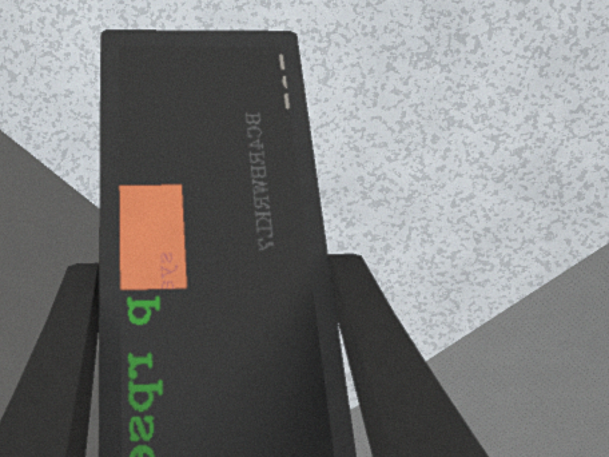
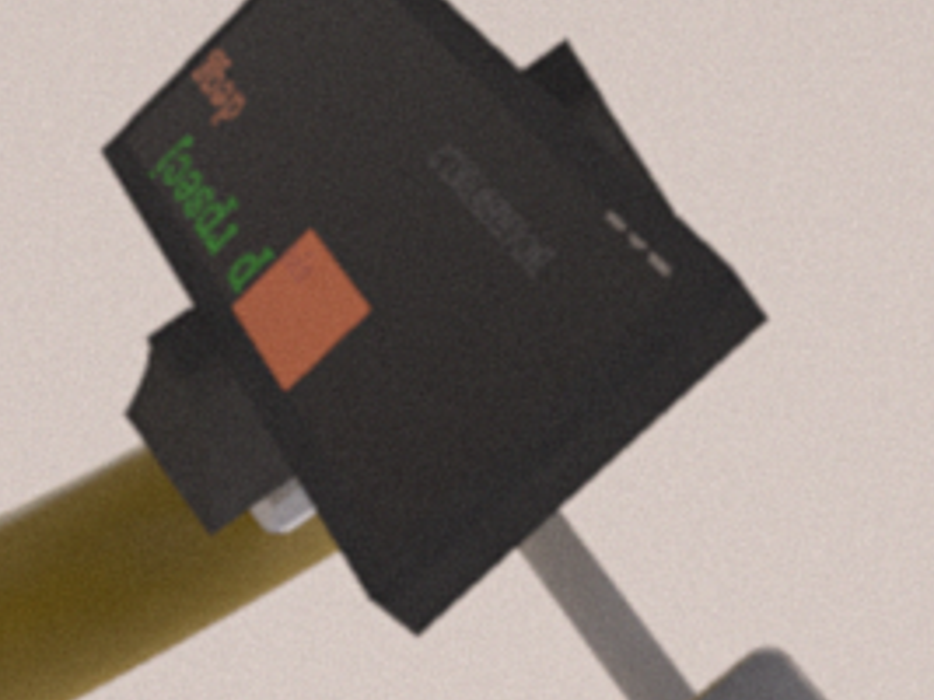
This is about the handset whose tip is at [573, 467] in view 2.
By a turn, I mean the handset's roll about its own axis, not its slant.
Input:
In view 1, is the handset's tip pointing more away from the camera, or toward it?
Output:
Away
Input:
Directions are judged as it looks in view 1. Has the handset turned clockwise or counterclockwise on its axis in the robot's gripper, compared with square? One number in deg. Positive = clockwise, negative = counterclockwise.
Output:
10
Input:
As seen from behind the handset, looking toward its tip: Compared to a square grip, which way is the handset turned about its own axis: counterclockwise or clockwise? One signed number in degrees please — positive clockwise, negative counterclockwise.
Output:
10
